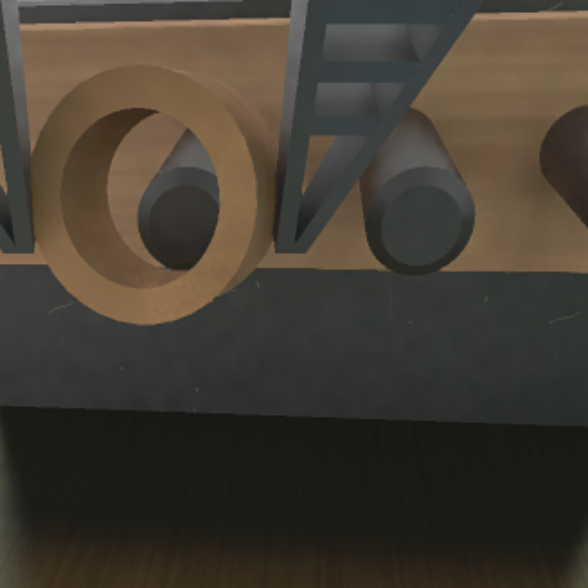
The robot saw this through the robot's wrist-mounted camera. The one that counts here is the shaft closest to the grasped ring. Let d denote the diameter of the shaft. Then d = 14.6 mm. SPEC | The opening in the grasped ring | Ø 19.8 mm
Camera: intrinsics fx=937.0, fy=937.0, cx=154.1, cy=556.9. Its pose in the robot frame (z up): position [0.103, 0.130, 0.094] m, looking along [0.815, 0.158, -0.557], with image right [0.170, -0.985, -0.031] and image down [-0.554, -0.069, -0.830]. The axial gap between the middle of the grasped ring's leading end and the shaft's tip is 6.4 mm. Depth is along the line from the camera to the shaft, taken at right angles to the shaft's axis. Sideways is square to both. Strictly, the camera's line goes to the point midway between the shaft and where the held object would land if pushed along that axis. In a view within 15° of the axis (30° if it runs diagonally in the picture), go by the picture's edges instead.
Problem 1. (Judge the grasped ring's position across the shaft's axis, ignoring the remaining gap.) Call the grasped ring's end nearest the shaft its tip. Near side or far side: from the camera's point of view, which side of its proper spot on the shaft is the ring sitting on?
Near side
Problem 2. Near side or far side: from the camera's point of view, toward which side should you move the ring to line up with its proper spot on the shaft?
Far side
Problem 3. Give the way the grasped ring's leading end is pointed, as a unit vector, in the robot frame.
[0.98, -0.15, -0.16]
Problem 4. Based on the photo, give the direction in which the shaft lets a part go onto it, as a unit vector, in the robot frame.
[1.00, 0.02, 0.00]
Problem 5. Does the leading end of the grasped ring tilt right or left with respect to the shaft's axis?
right
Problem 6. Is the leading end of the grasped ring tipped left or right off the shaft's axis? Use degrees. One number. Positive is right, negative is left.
13
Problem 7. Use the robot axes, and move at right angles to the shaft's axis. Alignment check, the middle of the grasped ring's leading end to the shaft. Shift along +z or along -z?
-z
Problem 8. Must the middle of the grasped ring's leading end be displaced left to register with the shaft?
no
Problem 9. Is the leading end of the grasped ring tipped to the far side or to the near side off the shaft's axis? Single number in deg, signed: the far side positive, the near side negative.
3
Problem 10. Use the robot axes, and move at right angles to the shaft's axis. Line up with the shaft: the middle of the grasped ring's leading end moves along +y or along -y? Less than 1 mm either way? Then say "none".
none
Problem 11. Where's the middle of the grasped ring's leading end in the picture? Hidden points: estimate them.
[177, 192]
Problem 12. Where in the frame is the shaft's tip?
[186, 224]
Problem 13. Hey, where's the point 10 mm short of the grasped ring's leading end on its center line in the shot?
[153, 198]
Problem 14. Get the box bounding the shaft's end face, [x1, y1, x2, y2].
[149, 185, 223, 262]
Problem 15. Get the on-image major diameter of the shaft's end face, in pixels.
77 px
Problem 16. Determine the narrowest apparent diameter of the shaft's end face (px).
74 px
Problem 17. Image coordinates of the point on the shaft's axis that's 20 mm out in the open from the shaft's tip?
[166, 267]
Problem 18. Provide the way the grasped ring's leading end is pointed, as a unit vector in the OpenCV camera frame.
[0.32, -0.40, 0.86]
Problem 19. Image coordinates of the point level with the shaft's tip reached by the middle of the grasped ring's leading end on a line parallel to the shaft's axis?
[183, 181]
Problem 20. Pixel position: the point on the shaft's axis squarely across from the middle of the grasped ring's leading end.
[180, 237]
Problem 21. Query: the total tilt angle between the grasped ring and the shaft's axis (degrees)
13°
